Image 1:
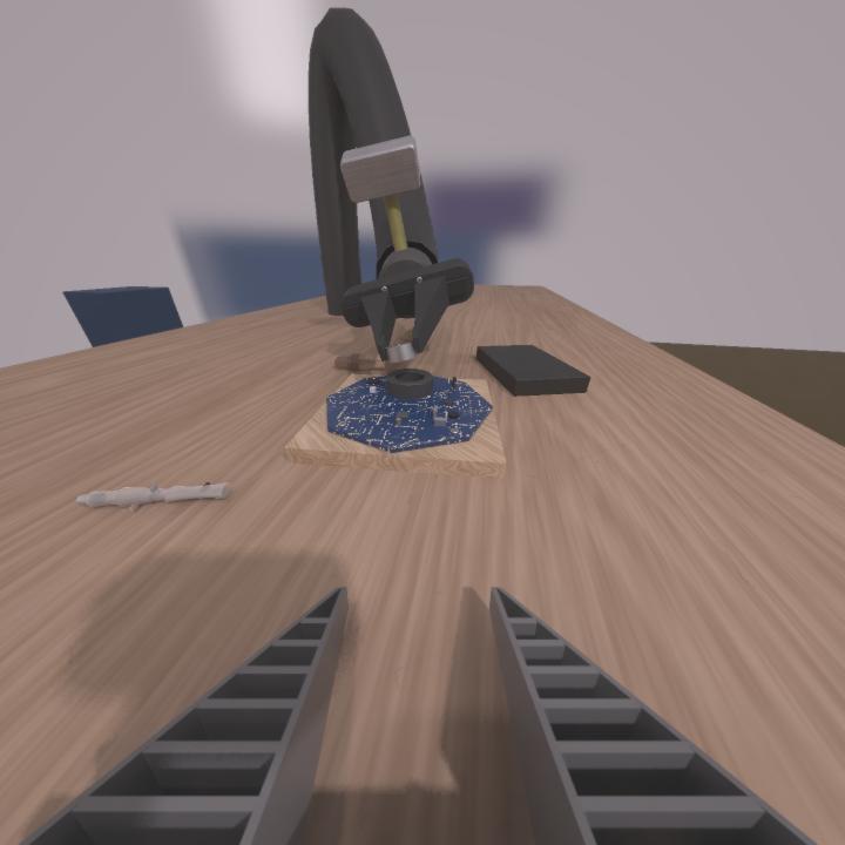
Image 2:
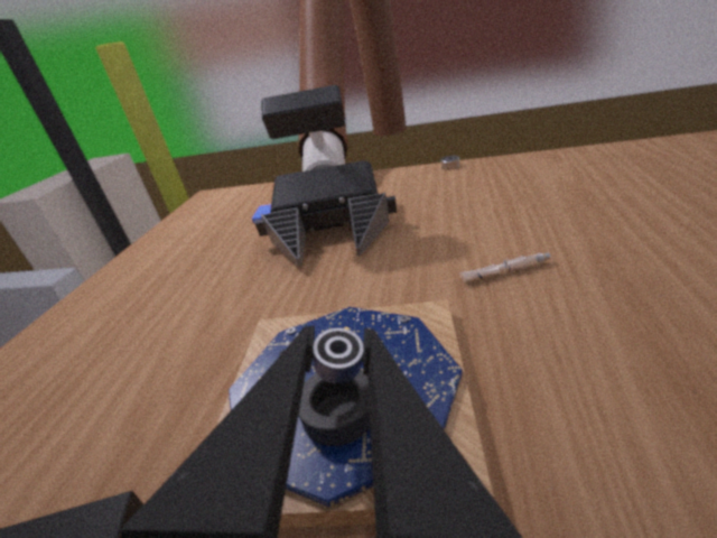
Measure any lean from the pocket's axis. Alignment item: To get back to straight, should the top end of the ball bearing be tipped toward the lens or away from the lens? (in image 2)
The top end should be tipped 11° away from the lens.
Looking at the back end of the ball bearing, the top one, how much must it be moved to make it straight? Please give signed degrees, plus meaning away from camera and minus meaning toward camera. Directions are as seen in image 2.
+11°
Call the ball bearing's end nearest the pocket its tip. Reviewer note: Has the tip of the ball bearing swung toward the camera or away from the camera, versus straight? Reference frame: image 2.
The tip has swung 11° away from the camera.
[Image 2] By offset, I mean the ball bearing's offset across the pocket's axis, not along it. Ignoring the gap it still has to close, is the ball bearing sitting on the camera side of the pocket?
No
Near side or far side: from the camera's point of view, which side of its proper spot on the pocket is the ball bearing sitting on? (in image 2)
Far side
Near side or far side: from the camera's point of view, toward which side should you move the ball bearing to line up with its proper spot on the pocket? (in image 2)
Near side
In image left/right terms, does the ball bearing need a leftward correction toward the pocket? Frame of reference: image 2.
Yes
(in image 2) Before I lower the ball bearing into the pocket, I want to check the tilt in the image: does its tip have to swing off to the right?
Yes
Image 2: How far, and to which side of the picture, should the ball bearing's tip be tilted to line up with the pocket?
11° to the right
